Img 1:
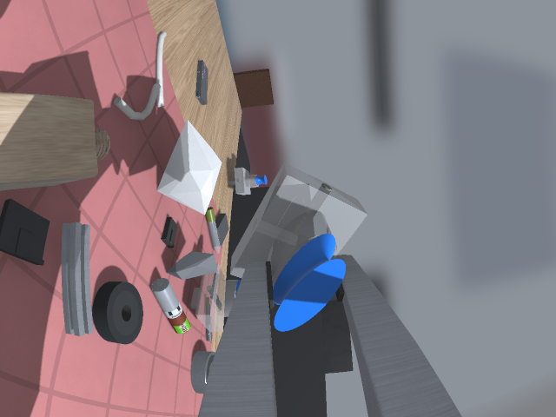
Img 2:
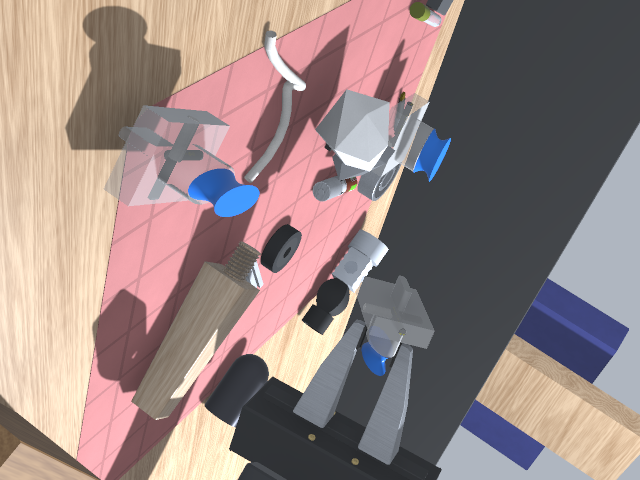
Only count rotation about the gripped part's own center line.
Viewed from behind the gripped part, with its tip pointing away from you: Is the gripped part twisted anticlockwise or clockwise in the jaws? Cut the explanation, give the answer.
clockwise

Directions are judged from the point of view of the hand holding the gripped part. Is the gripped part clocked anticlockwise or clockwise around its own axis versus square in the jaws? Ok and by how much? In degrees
clockwise, 31 degrees
